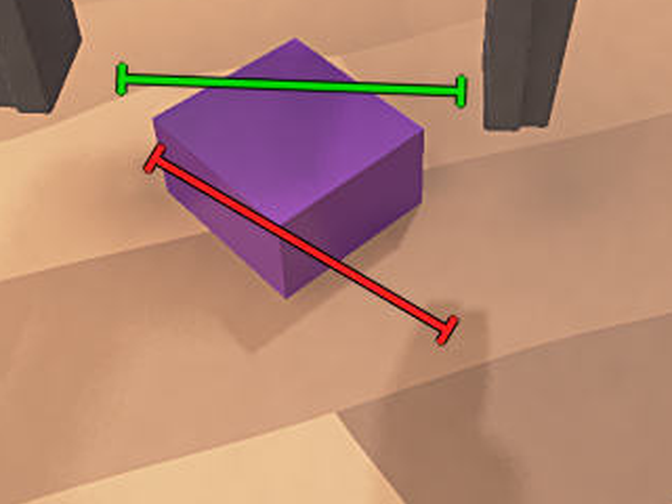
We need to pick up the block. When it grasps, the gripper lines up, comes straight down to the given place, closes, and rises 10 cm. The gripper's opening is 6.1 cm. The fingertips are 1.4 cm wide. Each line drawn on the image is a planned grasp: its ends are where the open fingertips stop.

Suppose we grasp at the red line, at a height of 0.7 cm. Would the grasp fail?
No
